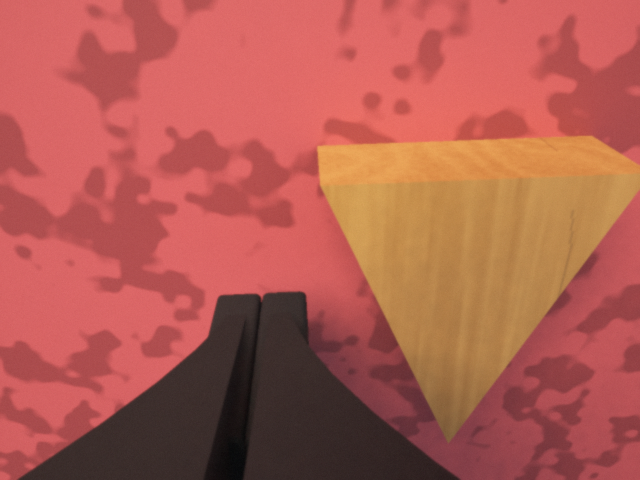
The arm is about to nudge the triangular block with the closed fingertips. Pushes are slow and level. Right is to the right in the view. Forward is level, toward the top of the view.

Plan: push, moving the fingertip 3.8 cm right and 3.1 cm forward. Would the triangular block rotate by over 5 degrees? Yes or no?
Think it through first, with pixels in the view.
The push goes from (264, 315) to (500, 150).
In the view, it goes mostly right.
The center of mass is at (456, 259). Projected to the push's height, it's at (464, 274).
The push's line passes above the center of mass.
Pushing right, above the center of mass, turns it clockwise.
Answer: Yes
